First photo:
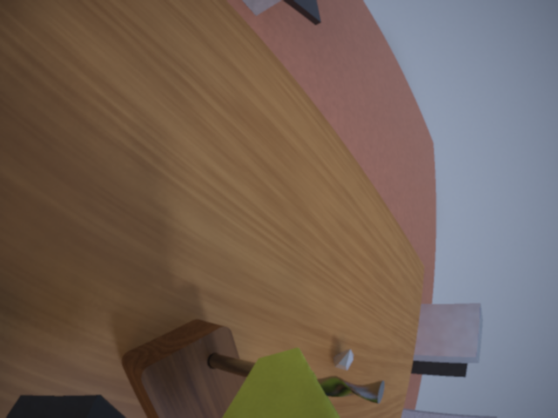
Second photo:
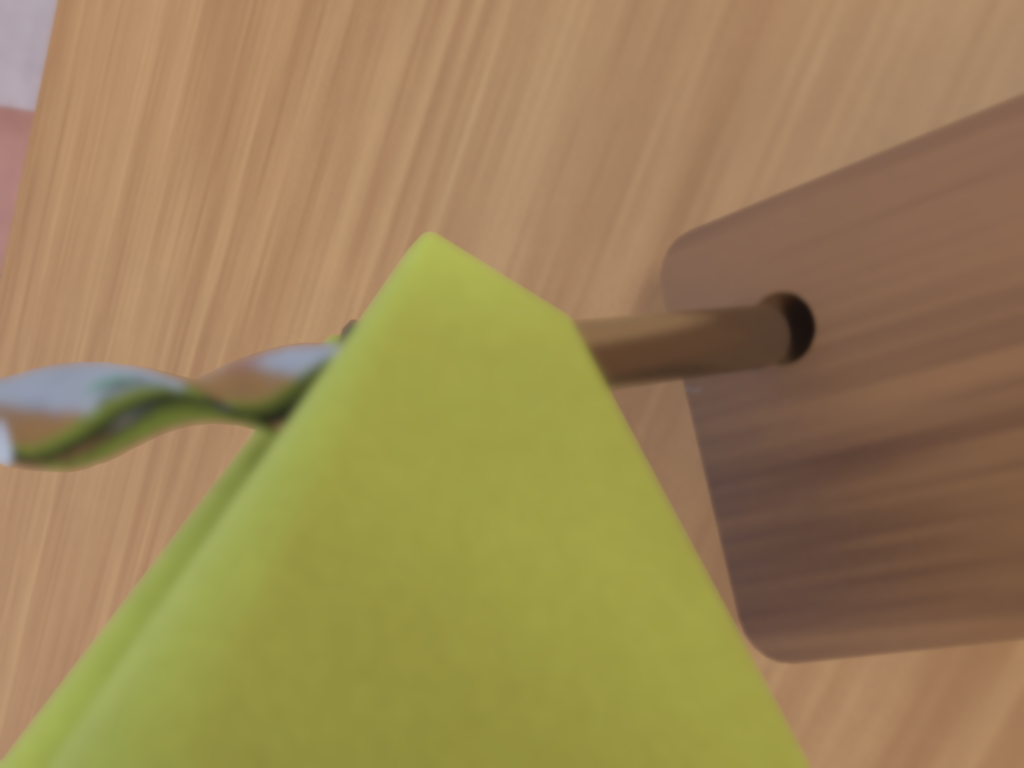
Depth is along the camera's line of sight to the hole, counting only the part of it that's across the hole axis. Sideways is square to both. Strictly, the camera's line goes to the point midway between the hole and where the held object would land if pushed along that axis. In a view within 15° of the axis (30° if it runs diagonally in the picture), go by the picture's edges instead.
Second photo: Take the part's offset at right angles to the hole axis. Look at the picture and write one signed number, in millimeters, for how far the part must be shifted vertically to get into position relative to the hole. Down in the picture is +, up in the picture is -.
-0.7 mm

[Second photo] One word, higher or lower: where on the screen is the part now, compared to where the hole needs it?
lower

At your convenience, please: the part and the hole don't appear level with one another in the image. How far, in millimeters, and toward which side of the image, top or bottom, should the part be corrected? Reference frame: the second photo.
Toward the top, 0.7 mm

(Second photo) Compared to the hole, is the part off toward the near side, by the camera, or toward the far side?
Toward the far side, 0.6 mm.

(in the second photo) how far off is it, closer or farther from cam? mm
farther, 0.6 mm

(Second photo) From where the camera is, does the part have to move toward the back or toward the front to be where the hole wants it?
front

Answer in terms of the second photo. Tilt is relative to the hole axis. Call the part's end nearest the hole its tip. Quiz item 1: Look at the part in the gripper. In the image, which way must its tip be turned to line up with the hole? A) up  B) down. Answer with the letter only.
B

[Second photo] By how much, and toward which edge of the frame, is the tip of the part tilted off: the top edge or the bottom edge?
5° toward the top edge

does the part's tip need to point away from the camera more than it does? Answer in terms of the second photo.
yes

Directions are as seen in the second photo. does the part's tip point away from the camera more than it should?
no

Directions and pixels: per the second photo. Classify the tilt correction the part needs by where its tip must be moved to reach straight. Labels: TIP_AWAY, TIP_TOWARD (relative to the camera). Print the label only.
TIP_AWAY
